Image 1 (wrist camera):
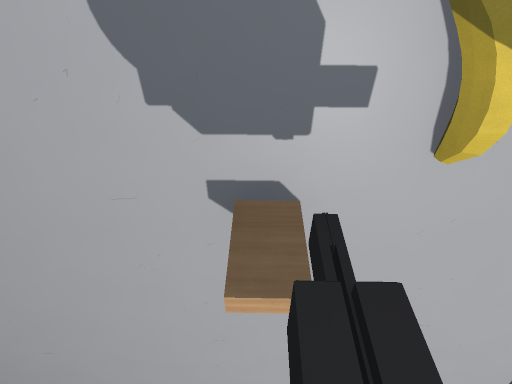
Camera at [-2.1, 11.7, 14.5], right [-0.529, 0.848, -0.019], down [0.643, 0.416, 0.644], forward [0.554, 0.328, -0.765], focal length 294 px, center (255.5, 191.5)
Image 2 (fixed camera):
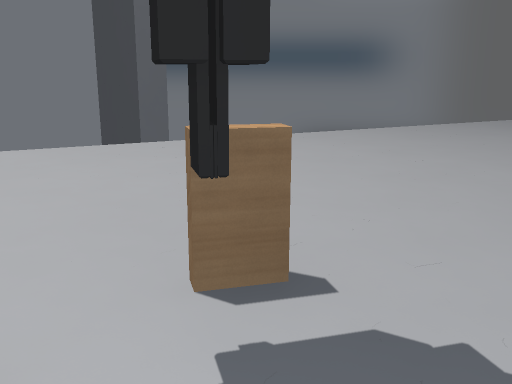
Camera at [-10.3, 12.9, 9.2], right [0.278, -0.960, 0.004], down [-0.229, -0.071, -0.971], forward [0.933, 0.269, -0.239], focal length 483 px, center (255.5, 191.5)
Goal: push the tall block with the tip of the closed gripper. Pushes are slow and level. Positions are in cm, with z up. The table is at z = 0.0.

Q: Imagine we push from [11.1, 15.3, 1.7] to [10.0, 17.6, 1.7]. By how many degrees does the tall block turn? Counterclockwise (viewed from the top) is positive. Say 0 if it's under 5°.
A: 0
